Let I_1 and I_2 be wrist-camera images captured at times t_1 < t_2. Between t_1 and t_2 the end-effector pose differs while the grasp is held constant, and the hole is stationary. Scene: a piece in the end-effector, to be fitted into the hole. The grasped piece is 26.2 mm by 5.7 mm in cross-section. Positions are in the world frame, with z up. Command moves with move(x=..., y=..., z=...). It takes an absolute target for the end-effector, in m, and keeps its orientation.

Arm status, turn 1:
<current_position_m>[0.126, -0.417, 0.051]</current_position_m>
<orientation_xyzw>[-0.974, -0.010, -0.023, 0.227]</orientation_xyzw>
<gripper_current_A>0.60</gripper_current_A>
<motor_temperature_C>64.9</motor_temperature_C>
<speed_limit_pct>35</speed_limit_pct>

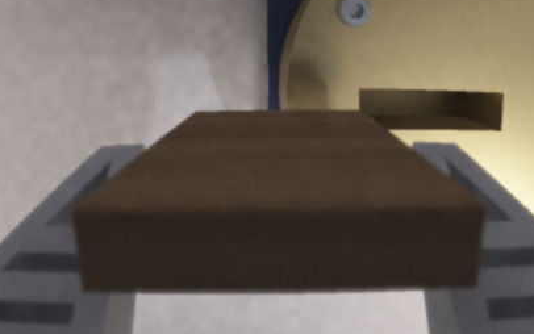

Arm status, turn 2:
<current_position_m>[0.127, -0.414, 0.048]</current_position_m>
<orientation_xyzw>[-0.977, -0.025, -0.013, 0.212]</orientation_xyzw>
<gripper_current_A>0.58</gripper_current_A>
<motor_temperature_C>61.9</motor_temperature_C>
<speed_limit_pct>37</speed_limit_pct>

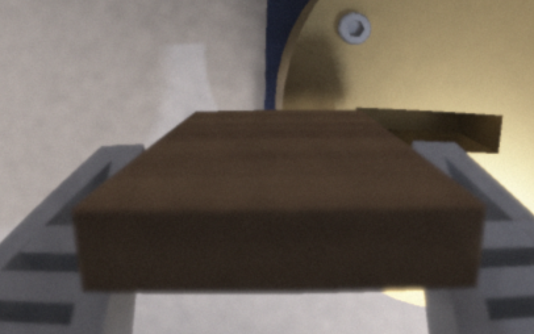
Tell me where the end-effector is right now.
[0.127, -0.414, 0.048]

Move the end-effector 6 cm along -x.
move(x=0.067, y=-0.414, z=0.048)

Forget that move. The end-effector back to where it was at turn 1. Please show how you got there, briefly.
Now at [0.127, -0.414, 0.048]
Move by [-0.001, -0.003, 0.003]
x: 0.127 - 0.001 = 0.126
y: -0.414 - 0.003 = -0.417
z: 0.048 + 0.003 = 0.051
So: move(x=0.126, y=-0.417, z=0.051)
